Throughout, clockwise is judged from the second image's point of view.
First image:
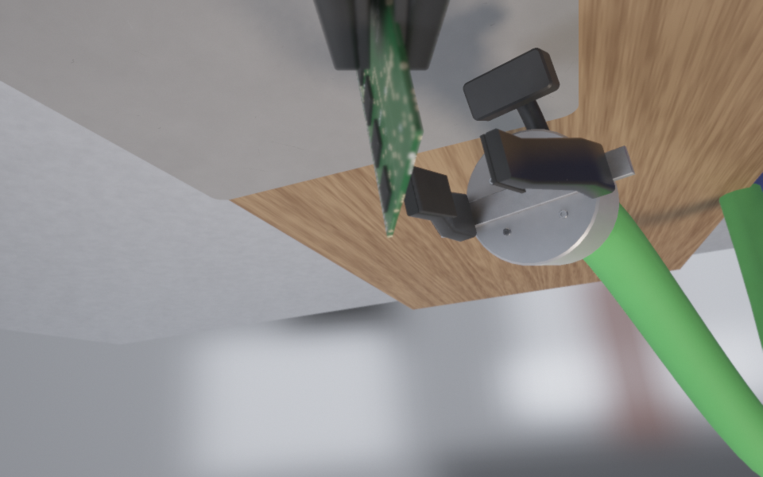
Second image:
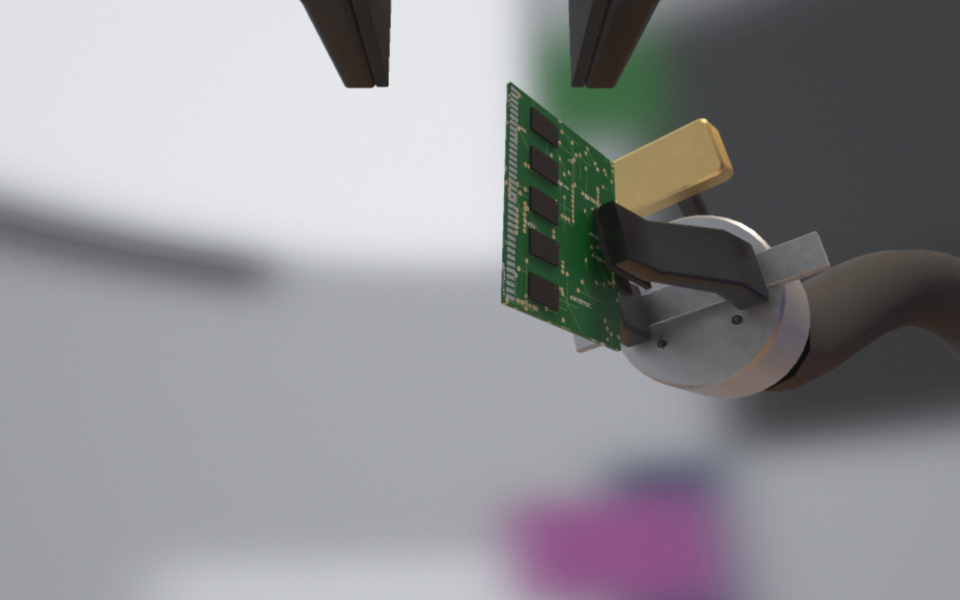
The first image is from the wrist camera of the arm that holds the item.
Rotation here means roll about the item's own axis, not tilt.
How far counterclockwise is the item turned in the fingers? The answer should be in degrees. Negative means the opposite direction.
-10.0
